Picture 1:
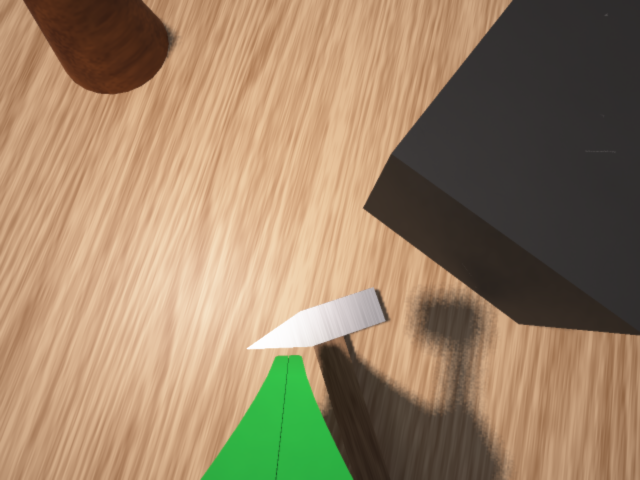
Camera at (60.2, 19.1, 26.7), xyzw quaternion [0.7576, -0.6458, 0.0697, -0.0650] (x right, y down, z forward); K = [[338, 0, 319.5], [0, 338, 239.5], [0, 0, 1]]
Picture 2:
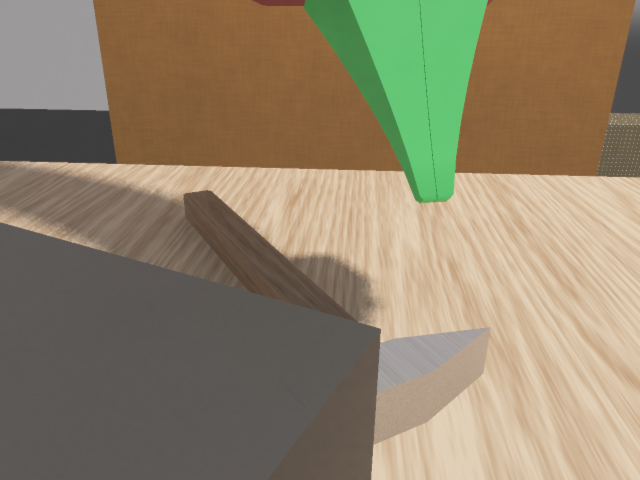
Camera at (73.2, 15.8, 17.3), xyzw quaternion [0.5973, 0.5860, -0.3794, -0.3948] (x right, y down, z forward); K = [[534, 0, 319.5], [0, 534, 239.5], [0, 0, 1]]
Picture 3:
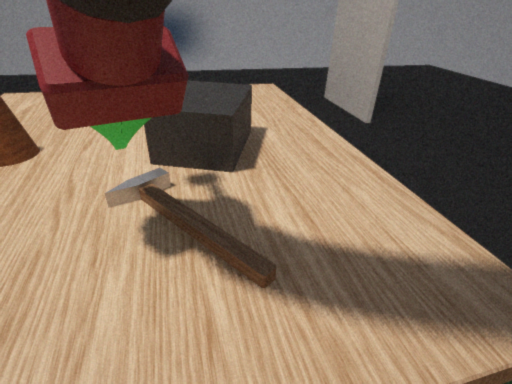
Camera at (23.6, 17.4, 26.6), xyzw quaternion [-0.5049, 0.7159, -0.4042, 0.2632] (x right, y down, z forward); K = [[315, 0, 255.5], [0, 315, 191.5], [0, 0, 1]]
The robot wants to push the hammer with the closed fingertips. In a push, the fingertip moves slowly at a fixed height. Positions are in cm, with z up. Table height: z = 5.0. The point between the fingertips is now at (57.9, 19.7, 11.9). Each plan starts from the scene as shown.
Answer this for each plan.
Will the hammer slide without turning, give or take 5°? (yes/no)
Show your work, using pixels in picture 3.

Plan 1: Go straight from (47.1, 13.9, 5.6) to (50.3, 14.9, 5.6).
Center of mass: (150, 190)
Path: (198, 244) to (182, 227)
Looking along the push, its line passes 0.1 cm right of the center of mass.
That leaves almost no lever to turn it.
Answer: yes

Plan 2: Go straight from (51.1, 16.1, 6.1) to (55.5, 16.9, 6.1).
Center of mass: (150, 190)
Path: (169, 221) to (156, 200)
The line of the push goes through the center of mass.
The fingertip meets that side 74° from head-on, so it slides along it, and the force ends up right of the center of mass.
That turns it counterclockwise.
Answer: no

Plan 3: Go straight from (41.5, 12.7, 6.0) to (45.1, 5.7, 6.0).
Center of mass: (150, 190)
Path: (225, 281) to (283, 237)
Looking along the push, its line passes 16.8 cm right of the center of mass.
Pushing on the right turns it counterclockwise.
Answer: no
